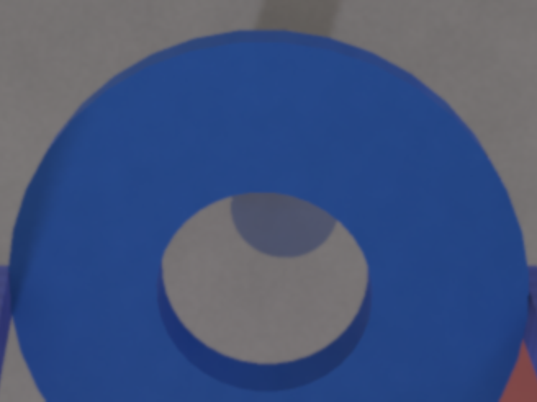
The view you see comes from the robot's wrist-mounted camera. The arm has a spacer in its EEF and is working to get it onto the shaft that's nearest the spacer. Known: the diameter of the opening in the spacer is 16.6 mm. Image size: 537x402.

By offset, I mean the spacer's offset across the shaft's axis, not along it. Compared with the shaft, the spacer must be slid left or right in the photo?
Right
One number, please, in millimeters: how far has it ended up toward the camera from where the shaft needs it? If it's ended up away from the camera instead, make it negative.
+2 mm
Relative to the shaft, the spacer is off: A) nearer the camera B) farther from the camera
A
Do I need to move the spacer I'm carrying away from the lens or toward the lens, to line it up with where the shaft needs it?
I need to move it away from the lens.
